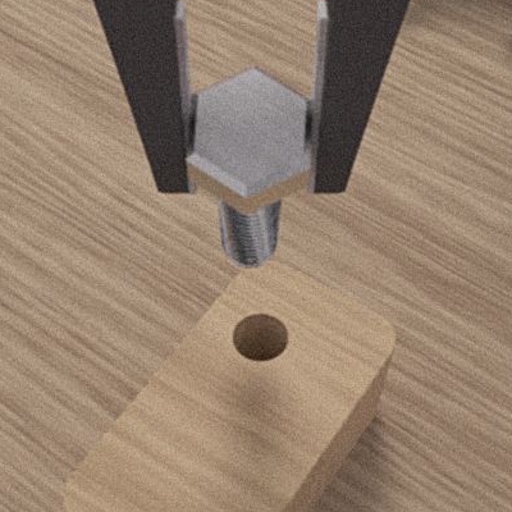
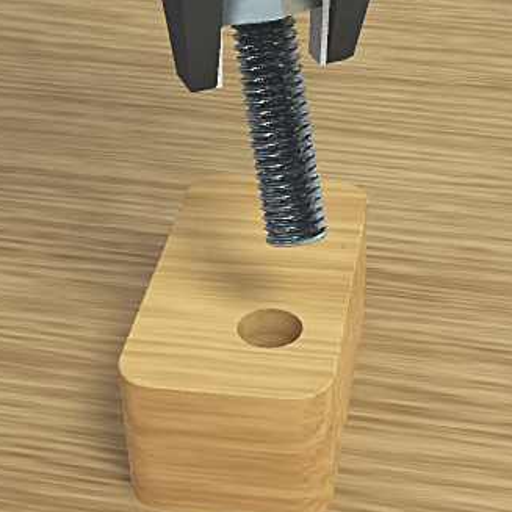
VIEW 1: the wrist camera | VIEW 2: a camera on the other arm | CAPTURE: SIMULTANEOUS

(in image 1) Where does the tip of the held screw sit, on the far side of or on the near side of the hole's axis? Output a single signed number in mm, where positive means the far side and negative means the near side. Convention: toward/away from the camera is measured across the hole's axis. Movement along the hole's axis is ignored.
7.6

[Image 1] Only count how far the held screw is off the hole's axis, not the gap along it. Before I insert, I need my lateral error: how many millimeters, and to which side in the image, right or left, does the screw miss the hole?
2.6 mm, left

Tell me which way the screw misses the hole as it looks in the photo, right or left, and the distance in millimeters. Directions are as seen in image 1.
Left, 2.6 millimeters

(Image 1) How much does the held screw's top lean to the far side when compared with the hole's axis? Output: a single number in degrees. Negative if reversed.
-19

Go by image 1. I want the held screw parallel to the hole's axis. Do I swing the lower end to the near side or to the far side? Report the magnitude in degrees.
Near side, 19°

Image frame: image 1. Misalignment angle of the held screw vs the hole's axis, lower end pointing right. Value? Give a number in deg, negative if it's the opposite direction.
-1
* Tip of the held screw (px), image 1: (249, 241)
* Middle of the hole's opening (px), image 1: (260, 337)
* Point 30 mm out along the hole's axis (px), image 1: (261, 255)
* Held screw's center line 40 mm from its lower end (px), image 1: (250, 153)
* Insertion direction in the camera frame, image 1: [0.00, 0.45, 0.89]
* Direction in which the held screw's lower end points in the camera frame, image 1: [-0.01, 0.14, 0.99]
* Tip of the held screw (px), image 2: (297, 238)
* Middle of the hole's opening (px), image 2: (269, 327)
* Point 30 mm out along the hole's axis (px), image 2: (266, 198)
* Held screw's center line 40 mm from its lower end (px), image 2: (262, 17)
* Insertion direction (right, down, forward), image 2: [0.01, 0.78, 0.62]
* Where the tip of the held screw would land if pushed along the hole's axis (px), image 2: (297, 345)
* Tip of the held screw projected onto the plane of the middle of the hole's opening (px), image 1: (249, 310)
